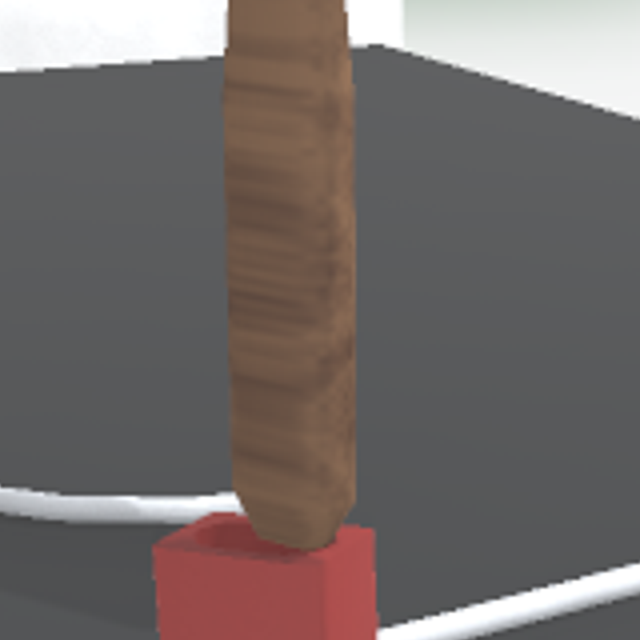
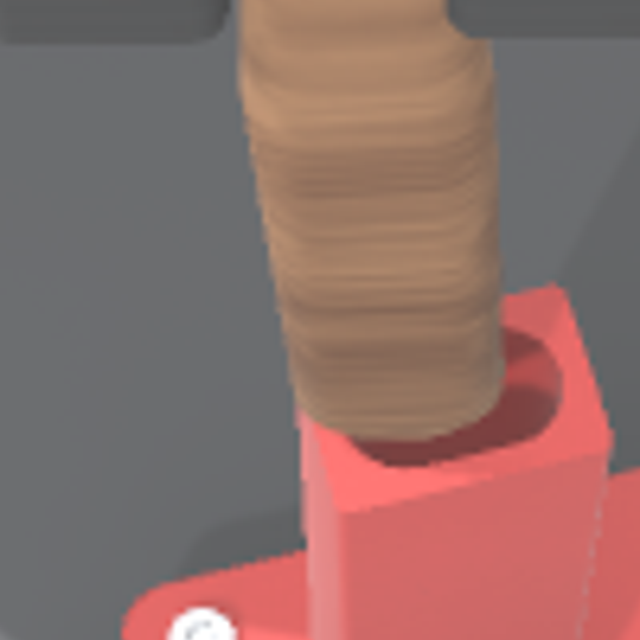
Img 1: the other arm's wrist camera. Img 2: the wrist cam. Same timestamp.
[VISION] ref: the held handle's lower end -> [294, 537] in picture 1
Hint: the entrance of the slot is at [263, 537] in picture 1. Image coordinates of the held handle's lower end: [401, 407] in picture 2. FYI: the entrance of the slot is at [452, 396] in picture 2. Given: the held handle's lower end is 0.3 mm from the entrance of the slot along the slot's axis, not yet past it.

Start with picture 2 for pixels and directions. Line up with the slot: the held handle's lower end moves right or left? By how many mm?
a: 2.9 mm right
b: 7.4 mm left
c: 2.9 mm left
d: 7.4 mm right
a

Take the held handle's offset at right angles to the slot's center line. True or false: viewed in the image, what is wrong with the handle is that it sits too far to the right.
False

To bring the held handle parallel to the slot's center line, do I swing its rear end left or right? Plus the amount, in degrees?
Right, 2.7°

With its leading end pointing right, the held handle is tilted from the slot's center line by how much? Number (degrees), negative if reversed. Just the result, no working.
2.7

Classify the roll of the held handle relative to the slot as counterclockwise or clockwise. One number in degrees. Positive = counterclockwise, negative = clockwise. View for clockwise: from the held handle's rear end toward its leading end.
-12.7

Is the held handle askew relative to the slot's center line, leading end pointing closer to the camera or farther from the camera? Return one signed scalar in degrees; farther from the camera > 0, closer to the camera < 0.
0.7

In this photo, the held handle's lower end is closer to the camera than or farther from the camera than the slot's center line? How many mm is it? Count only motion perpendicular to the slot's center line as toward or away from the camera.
Closer, 0.9 mm

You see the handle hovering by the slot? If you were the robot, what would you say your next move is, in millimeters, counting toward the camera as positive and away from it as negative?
-0.9 mm
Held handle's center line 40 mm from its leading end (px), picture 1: [287, 53]
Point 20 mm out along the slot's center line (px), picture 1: [248, 304]
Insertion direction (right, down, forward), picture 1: [0.04, 0.95, 0.30]
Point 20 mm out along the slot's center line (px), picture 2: [460, 232]
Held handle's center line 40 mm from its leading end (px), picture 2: [363, 44]
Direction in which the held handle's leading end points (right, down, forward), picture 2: [0.05, 0.44, 0.89]
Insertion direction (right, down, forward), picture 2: [0.00, 0.45, 0.89]
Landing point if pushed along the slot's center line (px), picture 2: [401, 409]
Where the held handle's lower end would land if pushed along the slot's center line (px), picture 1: [294, 541]
